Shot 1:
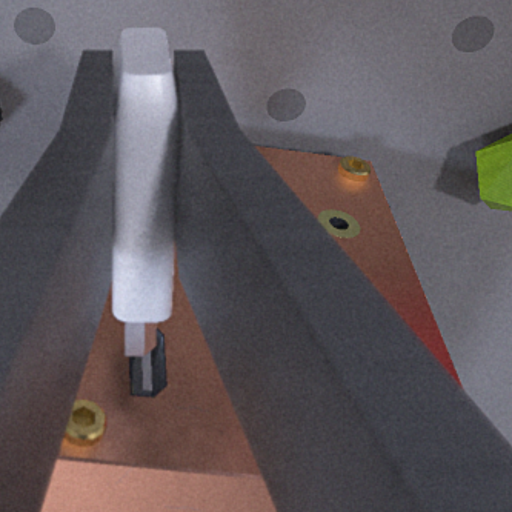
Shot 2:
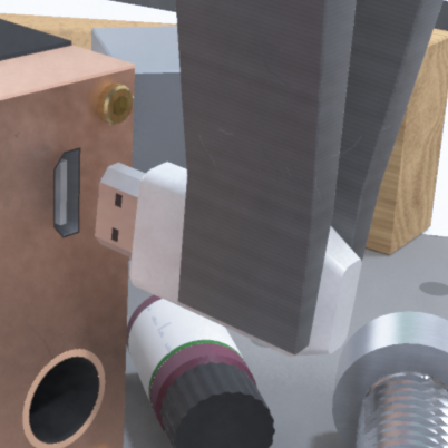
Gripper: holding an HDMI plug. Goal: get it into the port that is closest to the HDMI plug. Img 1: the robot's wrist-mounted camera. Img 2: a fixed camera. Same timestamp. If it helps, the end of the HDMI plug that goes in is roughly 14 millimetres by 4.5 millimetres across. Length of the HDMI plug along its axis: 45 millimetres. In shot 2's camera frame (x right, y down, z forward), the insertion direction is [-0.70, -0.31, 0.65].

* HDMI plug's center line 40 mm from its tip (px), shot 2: x=315, y=294
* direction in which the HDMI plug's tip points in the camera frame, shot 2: [-0.79, -0.35, 0.51]
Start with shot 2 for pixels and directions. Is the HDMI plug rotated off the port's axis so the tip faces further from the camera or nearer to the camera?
nearer
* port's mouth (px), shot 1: x=147, y=357
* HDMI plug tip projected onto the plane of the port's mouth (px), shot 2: x=77, y=193
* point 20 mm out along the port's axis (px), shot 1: x=172, y=263
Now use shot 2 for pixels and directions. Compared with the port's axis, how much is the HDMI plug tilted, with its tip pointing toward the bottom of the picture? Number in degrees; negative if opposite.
0
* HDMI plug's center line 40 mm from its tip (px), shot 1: x=144, y=85
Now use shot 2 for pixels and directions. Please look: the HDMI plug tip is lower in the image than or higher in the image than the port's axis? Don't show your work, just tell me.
higher
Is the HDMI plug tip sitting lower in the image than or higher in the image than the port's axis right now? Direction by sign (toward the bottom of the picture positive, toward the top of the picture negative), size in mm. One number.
-0.9
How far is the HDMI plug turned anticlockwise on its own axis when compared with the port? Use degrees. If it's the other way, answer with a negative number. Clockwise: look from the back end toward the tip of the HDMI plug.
0
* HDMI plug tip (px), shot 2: x=104, y=204
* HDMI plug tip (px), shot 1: x=139, y=324
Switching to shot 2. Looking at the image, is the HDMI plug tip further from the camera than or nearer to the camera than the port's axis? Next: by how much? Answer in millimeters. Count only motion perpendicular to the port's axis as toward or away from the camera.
further, 2.3 mm
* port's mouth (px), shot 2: x=66, y=194
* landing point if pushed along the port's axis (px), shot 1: x=132, y=353
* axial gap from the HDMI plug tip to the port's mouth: 6.6 mm
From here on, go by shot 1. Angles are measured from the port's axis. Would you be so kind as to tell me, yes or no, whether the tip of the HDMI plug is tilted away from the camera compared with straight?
No
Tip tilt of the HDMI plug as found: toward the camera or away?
As found, the tip is tilted 3° toward the camera.
